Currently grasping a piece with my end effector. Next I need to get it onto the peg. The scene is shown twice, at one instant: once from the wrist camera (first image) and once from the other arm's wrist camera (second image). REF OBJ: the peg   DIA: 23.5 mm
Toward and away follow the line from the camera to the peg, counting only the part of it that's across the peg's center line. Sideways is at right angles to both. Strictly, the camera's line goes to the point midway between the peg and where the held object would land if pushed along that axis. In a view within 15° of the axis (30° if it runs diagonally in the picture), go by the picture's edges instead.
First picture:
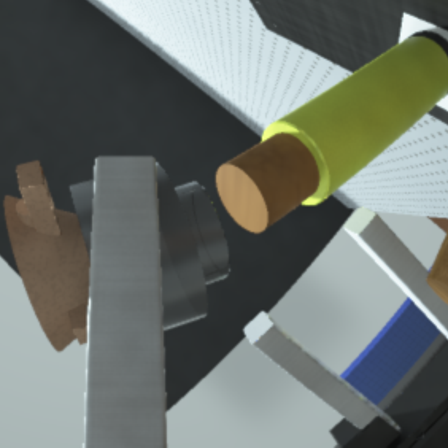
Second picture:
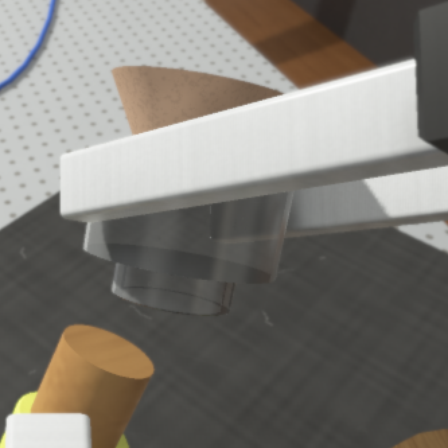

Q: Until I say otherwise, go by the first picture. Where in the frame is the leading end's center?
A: [209, 229]
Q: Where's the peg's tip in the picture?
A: [240, 199]
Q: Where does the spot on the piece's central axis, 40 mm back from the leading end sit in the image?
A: [64, 272]
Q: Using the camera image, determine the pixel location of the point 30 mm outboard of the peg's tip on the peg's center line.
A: [157, 248]
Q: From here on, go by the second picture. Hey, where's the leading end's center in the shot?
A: [170, 300]
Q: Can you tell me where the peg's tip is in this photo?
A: [108, 350]
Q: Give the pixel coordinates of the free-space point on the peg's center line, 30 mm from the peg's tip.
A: [160, 238]
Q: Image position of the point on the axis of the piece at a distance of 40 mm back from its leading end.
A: [201, 126]
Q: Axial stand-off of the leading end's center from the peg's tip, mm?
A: 17.2 mm
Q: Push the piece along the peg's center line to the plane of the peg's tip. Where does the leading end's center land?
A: [140, 361]
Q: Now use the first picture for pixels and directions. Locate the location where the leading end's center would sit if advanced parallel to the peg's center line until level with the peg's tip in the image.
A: [256, 199]
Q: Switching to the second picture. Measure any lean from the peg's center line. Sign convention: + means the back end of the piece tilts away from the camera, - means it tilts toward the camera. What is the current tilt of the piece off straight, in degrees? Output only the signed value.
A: +5
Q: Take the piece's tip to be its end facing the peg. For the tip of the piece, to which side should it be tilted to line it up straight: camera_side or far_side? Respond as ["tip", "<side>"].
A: ["tip", "far_side"]
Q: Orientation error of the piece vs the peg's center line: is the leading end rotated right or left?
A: right
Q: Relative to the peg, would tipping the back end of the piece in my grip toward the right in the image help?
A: Yes
